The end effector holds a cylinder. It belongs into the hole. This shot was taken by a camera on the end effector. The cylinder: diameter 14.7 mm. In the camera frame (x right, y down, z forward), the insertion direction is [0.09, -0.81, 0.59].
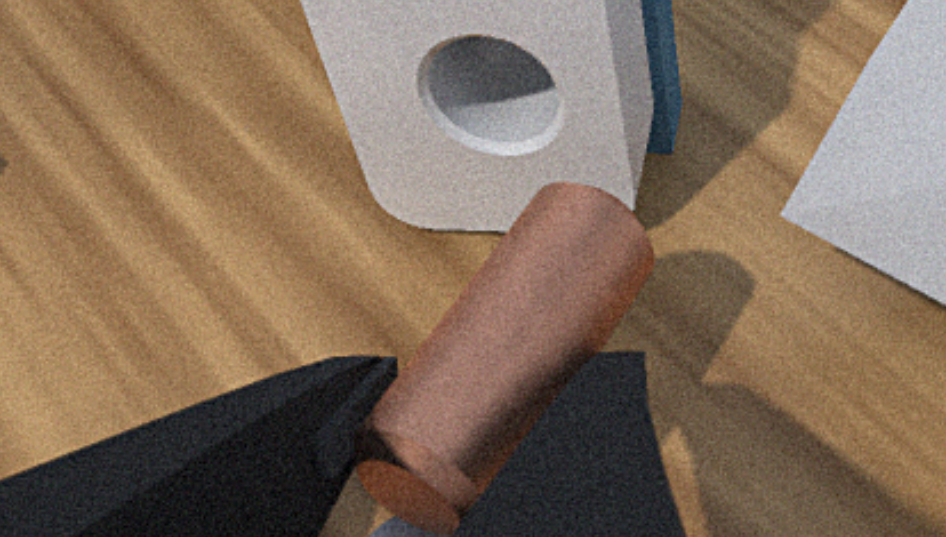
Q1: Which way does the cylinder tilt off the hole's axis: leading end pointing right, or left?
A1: Right

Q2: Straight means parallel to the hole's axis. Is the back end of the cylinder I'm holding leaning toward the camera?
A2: No.

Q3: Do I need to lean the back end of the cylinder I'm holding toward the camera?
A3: Yes.

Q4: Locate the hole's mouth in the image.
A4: (491, 97)

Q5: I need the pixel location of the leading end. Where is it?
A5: (601, 224)

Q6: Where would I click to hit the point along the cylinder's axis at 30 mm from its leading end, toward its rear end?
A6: (455, 432)

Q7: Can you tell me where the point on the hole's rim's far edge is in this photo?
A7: (481, 144)

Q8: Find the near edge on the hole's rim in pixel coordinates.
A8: (502, 46)

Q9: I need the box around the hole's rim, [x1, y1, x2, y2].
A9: [426, 42, 556, 148]

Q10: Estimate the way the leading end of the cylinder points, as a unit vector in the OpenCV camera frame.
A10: [0.40, -0.75, 0.52]

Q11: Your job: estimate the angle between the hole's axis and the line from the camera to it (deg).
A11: 42°

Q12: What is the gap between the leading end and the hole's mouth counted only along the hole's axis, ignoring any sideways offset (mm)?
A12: 16.8 mm

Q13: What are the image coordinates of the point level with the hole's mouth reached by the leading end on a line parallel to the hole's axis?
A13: (624, 121)
